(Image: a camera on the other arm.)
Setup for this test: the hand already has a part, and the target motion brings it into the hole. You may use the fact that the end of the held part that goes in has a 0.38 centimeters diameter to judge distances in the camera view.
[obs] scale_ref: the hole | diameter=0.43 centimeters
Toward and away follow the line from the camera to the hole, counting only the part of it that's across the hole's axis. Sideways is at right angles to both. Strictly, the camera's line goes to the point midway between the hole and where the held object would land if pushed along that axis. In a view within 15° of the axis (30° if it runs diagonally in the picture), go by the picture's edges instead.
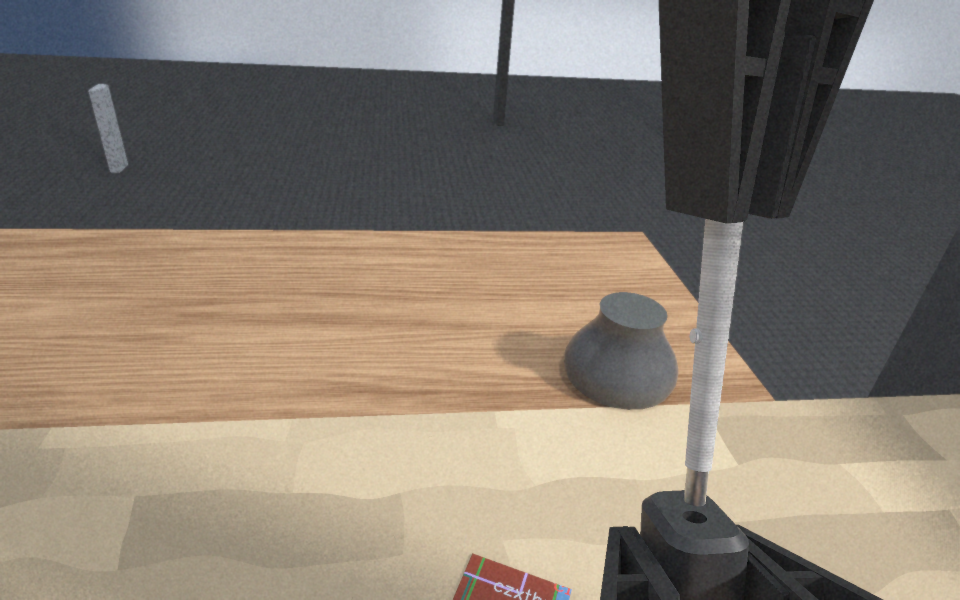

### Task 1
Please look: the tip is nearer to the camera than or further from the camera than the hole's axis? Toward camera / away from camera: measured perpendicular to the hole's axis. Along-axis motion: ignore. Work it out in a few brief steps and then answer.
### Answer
Tip at [694, 501], hole at [694, 517]
Gap along the axis ≈ 3.7 mm
Pushed straight in, it lands at [693, 520]
Its miss has a component of 3.4 px nearer to the camera
Scale that way ≈ 2.74 px/mm
Offset = 3.4 / 2.74 = 1.2 mm
=> nearer
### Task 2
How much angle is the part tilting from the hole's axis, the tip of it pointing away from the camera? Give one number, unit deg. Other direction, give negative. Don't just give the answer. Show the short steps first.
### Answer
If it were straight, the part would be seen about 62° from end-on
It's seen about 66° from end-on
Its back end leans 66 - 62 = 4° further from the camera, so its tip points nearer to the camera
=> -4
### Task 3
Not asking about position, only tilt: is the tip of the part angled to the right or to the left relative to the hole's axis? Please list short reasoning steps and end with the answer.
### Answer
Tip at [694, 501]
30 mm back along its center line: [711, 340]
If it were straight, that would be at [706, 342]
The difference has a component of 5.3 px to the right
At about 6.13 px/mm, that's 5.3 / 6.13 = 0.9 mm
Its back end leans asin(0.9 / 30) = 2° that way, so its tip points to the left
=> left
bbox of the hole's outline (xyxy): [682, 510, 707, 523]
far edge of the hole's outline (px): [695, 511]
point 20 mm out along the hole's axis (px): [702, 415]
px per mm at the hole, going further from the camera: 2.7
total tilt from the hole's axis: 4°
